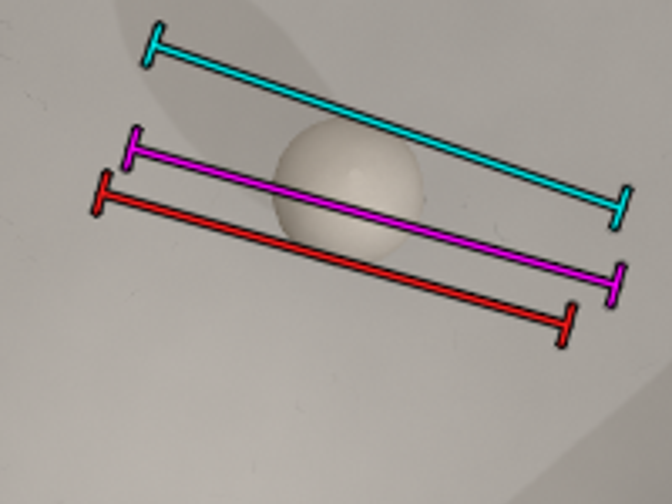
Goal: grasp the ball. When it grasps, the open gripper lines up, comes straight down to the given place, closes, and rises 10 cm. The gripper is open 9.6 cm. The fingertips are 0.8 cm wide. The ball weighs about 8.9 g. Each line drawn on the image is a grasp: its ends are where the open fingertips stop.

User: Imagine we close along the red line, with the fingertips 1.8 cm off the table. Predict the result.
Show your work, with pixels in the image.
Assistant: Open fingertips: (101, 193) and (566, 325)
Way in: clear.
The fingers overlap it by 0.9 cm from their tips.
They only catch its edge, so the first finger pushes it aside.
Answer: A finger catches its edge, and pushes it aside.
